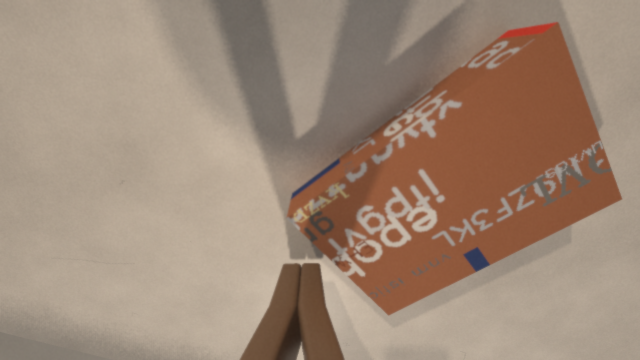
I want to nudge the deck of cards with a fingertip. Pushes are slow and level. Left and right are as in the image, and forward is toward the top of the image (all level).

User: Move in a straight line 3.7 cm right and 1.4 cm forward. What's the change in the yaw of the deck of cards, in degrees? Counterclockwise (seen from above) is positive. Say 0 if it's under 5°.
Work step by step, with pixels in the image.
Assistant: The push goes from [303, 285] to [397, 258].
In the image, it goes mostly right.
The center of mass is at [438, 195]. Projected to the push's height, it's at [443, 201].
The push's line passes below the center of mass.
Pushing right, below the center of mass, turns it counterclockwise.
Answer: 11
